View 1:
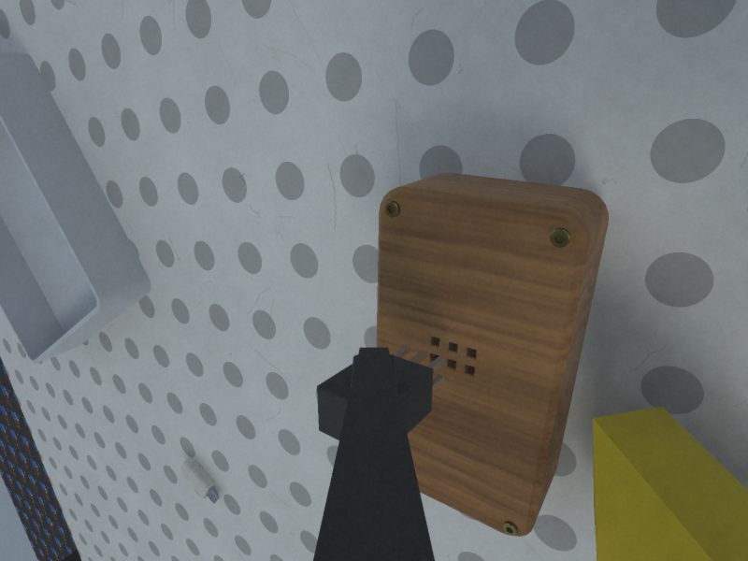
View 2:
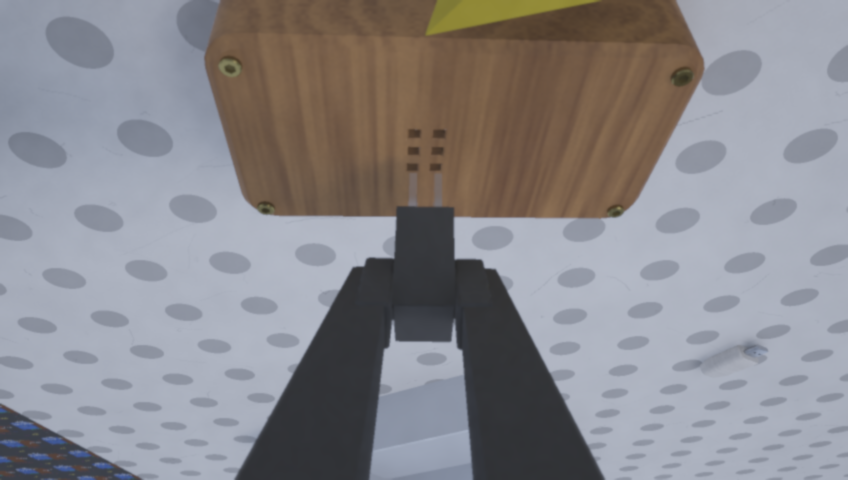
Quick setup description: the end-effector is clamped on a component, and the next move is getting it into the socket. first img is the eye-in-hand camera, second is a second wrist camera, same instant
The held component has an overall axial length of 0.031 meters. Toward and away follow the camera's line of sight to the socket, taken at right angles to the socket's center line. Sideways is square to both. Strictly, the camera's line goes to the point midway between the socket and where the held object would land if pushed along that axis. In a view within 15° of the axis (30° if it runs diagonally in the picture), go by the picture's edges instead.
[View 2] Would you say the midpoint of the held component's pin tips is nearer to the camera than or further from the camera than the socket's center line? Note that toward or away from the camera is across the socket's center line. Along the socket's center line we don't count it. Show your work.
View 2: tip at (425, 190), socket at (425, 152)
View 1: tip at (424, 362), socket at (451, 355)
Let g be the gap along the axis, d the offset away from view 2's camera, and s the offset to the right in view 2
s ≈ -0.3 mm
In view 2 it looks 8.1 mm out along the axis: 0.72 g + 0.69 d = 8.1
In view 1 it looks -3.8 mm across the axis (right is positive): -0.8 d + 0.6 s = -3.8
Solving: g = 6.9 mm, d = 4.5 mm
Answer: further
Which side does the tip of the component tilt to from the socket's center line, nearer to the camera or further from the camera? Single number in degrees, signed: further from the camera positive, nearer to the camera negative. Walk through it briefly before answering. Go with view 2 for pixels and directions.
If it were straight, the component would be seen about 50° from end-on
It's seen about 53° from end-on
Its back end leans 53 - 50 = 3° further from the camera, so its tip points nearer to the camera
Answer: -3
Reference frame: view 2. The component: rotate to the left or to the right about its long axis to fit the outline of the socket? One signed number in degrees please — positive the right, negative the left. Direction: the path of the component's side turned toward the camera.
3
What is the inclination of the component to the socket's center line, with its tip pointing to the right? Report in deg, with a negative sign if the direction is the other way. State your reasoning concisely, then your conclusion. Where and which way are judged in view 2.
Tip at (425, 190)
30 mm back along its center line: (423, 319)
If it were straight, that would be at (430, 315)
The difference has a component of 7.6 px to the left
At about 5.4 px/mm, that's 7.6 / 5.4 = 1.4 mm
Its back end leans asin(1.4 / 30) = 3° that way, so its tip points to the right
Answer: 3
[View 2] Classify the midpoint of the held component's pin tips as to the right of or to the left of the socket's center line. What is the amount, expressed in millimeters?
left, 0.3 mm
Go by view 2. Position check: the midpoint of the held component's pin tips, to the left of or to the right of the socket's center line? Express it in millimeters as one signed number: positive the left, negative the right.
0.3
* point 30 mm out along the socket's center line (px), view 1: (392, 417)
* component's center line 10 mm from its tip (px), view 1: (402, 379)
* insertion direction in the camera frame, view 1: [0.54, -0.32, 0.78]
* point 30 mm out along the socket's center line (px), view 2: (430, 270)
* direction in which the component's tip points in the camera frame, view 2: [0.01, -0.84, 0.54]
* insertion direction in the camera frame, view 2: [-0.03, -0.81, 0.58]
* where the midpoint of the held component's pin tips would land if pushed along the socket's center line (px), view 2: (424, 166)
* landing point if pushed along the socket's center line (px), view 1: (436, 351)
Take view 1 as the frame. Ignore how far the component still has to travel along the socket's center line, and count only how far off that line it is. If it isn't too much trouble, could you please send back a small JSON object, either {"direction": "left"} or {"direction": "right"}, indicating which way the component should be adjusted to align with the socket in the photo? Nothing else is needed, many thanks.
{"direction": "right"}
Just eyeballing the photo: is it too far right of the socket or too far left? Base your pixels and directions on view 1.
It's too far left.
